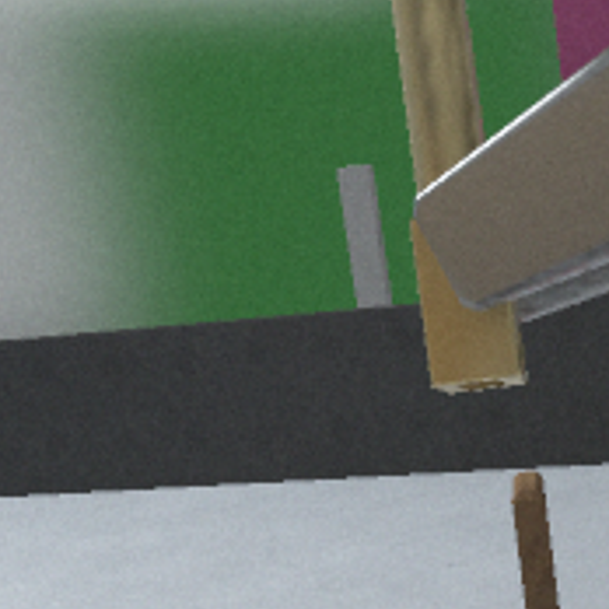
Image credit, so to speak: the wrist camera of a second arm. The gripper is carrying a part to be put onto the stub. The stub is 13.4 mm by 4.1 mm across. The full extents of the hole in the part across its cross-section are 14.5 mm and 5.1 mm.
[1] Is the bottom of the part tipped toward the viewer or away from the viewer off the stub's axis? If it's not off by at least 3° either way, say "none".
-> toward
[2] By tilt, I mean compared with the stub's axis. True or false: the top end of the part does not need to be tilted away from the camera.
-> True
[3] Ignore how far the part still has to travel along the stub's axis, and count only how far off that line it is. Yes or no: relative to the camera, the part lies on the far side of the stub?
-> No
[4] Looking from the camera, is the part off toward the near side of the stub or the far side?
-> Near side
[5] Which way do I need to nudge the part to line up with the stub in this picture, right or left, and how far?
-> Right, 4.0 mm
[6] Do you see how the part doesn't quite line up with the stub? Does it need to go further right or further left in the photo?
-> It needs to go further right.
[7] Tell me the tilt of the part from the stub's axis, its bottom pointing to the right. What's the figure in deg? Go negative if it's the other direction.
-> 0
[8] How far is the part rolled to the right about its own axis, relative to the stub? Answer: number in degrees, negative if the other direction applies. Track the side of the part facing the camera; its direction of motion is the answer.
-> -1
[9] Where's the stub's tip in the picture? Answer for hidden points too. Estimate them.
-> [526, 480]
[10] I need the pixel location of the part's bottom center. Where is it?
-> [482, 385]
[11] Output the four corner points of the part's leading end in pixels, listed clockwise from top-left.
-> [431, 387], [521, 375], [527, 383], [447, 393]
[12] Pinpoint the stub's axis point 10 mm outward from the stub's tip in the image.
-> [517, 404]
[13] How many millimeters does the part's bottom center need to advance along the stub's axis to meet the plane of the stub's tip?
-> 13.9 mm
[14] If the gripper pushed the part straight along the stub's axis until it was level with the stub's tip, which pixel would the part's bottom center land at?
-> [497, 495]
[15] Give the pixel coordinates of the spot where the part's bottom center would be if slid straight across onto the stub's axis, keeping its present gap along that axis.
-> [513, 374]
